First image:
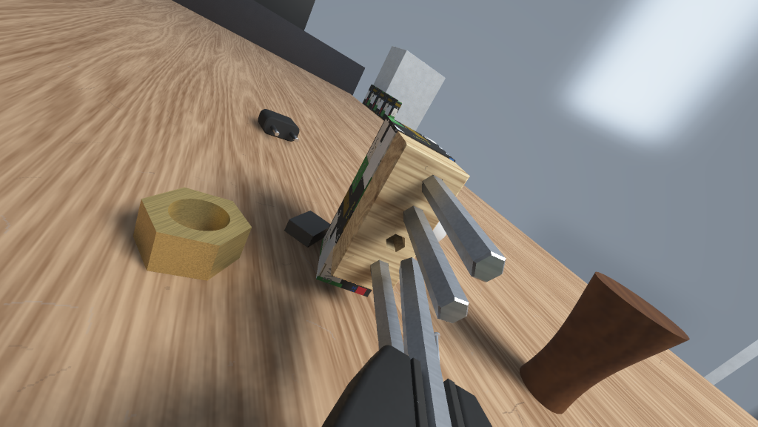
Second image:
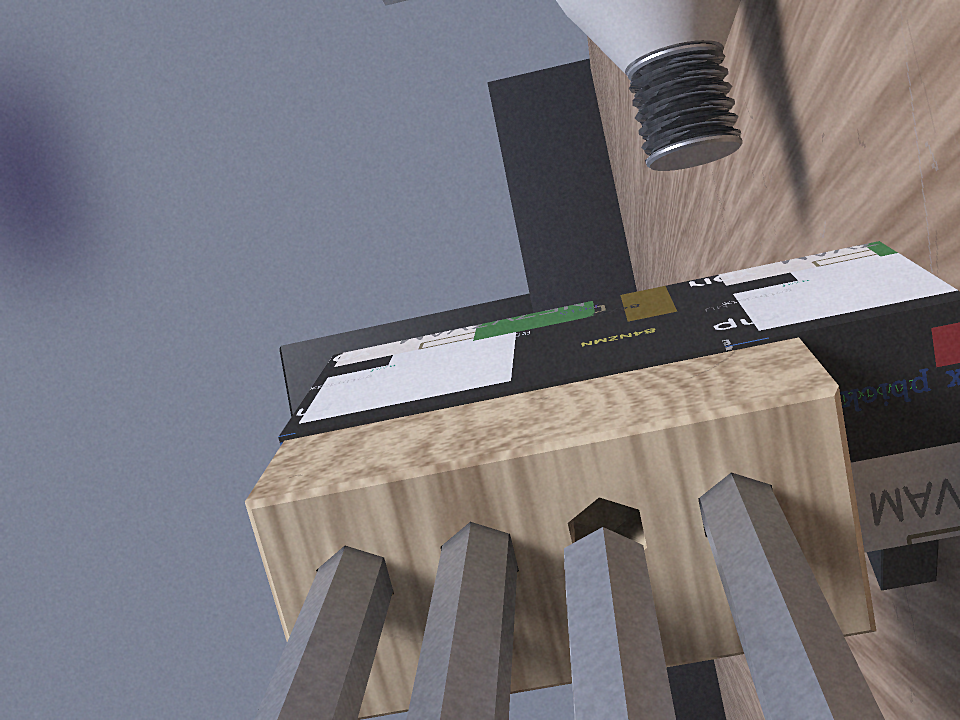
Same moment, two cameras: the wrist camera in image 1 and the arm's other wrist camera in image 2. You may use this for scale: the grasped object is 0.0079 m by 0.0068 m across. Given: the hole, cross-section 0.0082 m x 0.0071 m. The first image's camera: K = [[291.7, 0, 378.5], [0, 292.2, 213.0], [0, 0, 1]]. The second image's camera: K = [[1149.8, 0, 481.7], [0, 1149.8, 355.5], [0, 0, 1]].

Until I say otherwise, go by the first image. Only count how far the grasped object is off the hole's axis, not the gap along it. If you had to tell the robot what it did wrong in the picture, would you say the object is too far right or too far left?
I'd say it's too far right.

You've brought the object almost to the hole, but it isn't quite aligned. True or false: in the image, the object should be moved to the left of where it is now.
True

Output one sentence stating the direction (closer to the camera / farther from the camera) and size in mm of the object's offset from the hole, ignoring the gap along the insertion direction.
The object is 2.1 mm farther from the camera.

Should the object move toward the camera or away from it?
toward

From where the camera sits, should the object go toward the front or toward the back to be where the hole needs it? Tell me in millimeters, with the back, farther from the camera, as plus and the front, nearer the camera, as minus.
-2.1 mm

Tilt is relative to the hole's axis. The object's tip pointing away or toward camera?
away

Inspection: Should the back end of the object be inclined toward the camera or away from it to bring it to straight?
The back end should be inclined 5° away from the camera.

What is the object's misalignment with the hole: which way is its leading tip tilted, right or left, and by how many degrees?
Right, 5 degrees

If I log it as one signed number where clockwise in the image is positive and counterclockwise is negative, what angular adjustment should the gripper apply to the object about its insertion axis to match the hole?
-9°

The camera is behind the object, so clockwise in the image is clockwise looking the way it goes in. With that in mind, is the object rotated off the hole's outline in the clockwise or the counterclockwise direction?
It's rotated off in the clockwise direction.
